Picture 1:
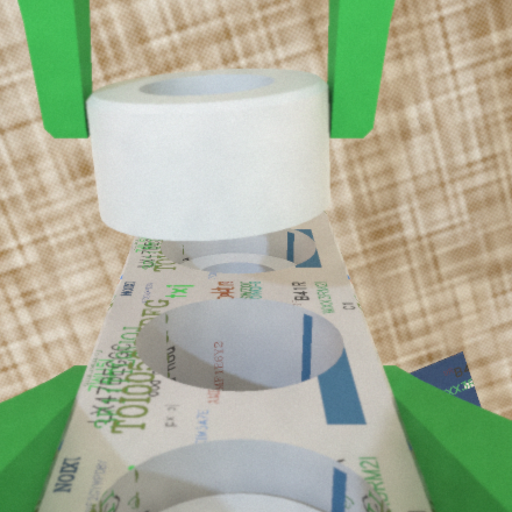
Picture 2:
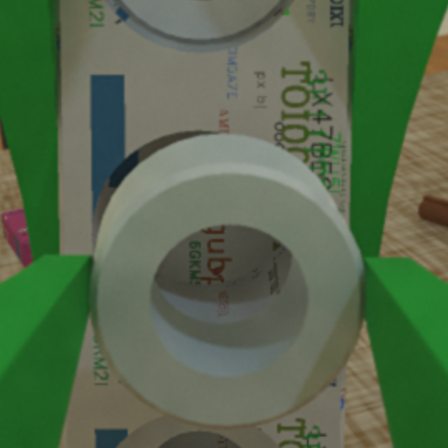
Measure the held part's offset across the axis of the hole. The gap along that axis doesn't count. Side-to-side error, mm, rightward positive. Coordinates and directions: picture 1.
-3.5 mm

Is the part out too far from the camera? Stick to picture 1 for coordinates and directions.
No

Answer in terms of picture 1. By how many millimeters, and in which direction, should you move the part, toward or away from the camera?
4.7 mm away from the camera

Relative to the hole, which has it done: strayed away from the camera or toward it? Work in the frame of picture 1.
toward

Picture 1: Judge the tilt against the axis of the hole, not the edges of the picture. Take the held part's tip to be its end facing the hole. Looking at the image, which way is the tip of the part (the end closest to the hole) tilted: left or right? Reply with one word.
right
